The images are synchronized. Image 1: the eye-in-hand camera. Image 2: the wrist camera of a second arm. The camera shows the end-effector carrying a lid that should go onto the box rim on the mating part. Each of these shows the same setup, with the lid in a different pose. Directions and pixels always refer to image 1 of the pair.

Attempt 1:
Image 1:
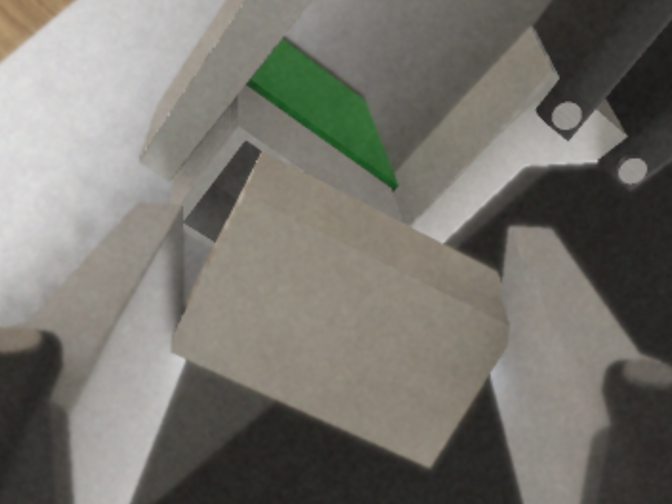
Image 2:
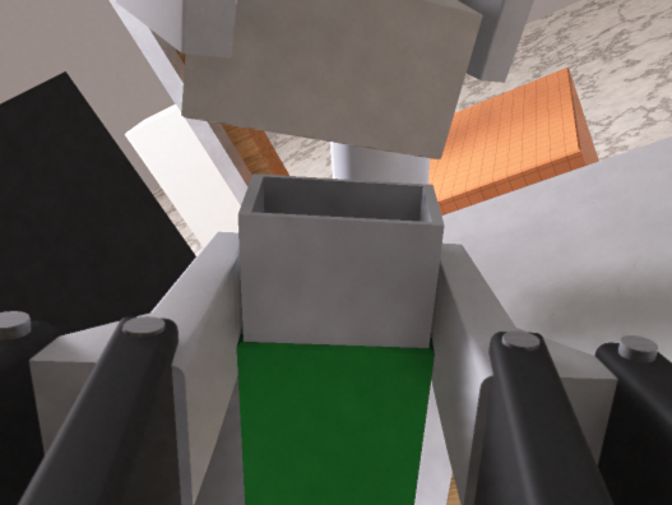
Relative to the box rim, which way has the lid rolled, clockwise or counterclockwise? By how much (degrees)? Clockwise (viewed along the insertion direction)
counterclockwise, 10°
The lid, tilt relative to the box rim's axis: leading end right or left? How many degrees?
right, 6°
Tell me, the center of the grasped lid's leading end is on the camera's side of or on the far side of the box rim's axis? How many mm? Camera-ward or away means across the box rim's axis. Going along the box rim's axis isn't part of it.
far side, 1.6 mm
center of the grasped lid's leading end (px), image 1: [346, 279]
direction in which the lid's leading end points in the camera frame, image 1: [-0.07, -0.38, 0.92]

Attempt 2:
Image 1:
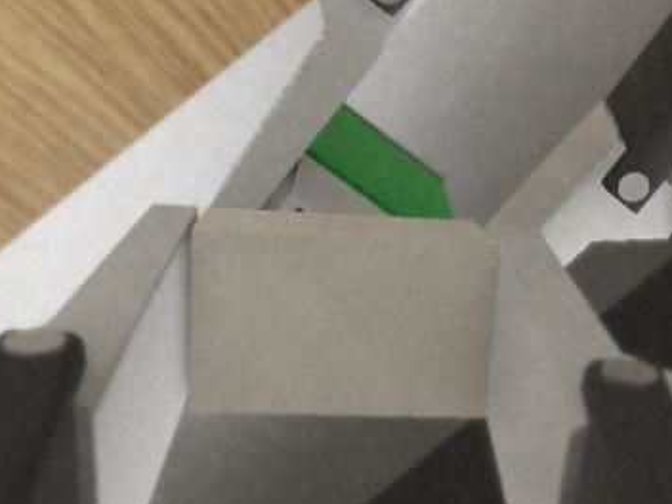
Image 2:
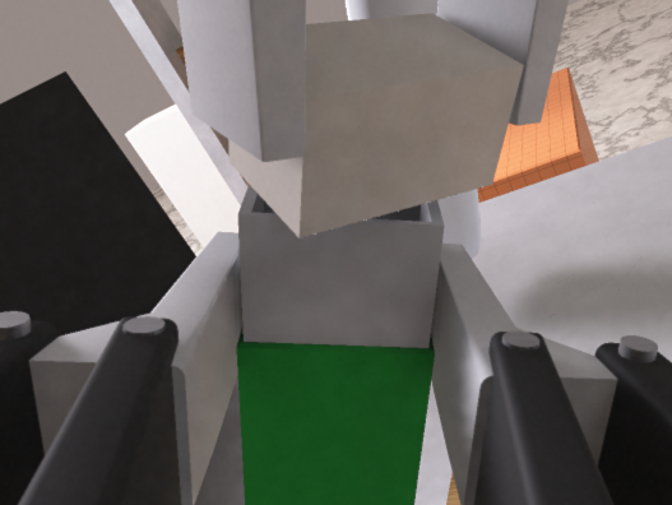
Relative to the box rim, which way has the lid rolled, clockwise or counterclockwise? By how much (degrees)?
counterclockwise, 34°
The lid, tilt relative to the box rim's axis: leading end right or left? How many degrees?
left, 3°
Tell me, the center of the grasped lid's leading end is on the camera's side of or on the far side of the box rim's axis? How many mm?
camera's side, 4.0 mm
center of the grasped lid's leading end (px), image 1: [338, 291]
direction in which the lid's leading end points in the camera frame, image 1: [-0.14, -0.22, 0.97]

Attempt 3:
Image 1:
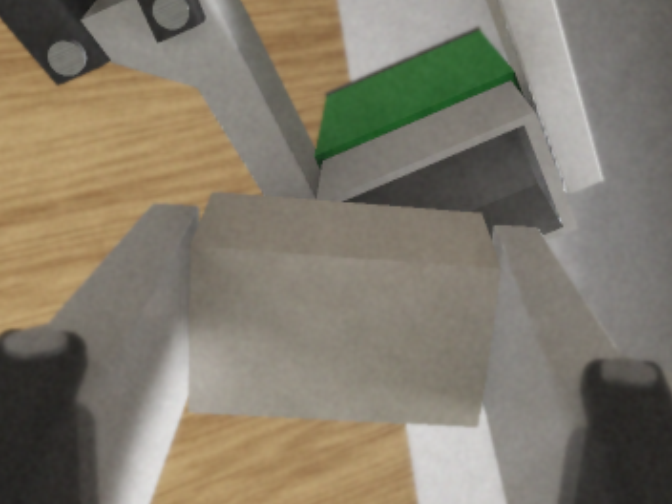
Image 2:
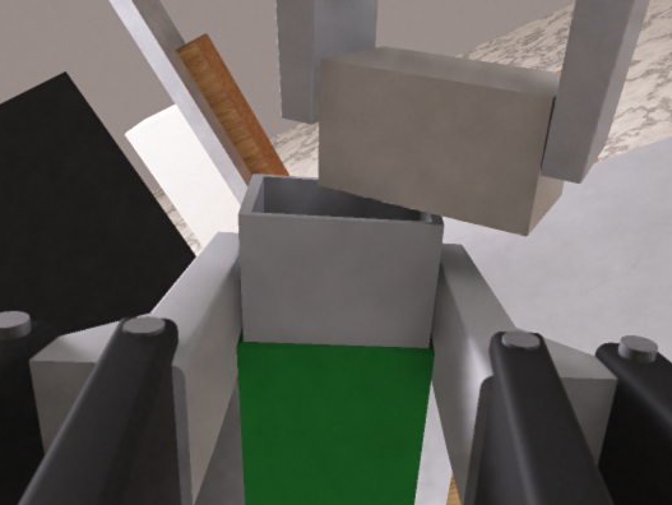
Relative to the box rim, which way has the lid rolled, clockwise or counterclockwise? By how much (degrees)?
clockwise, 29°
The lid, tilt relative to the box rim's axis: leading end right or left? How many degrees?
left, 1°
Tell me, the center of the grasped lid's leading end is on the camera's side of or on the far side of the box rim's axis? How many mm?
far side, 7.0 mm
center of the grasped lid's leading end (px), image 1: [343, 276]
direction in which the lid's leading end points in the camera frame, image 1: [-0.09, -0.41, 0.91]

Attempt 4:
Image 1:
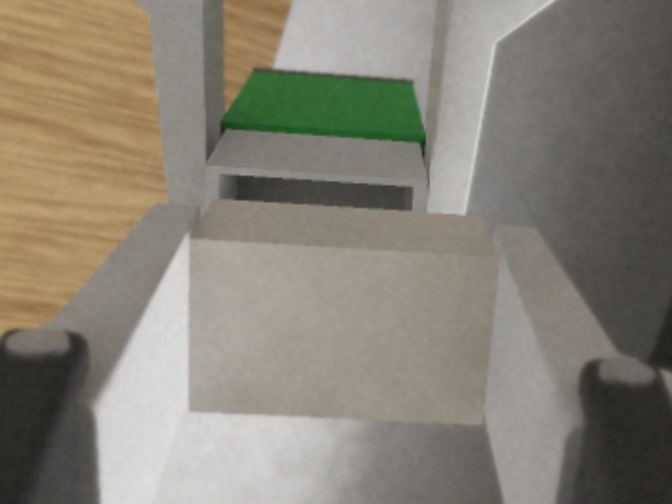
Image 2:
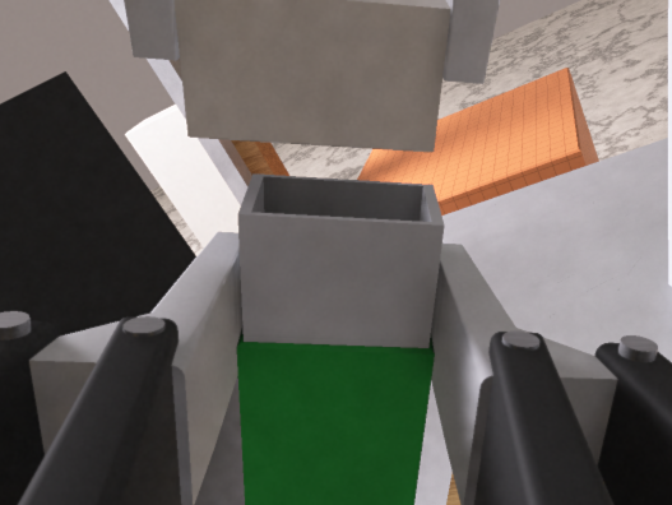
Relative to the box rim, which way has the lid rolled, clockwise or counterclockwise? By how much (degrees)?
0°
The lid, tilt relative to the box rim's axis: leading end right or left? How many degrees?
0°
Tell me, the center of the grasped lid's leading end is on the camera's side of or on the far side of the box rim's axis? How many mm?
far side, 3.1 mm
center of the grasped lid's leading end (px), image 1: [344, 283]
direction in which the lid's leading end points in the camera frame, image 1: [-0.08, -0.33, 0.94]
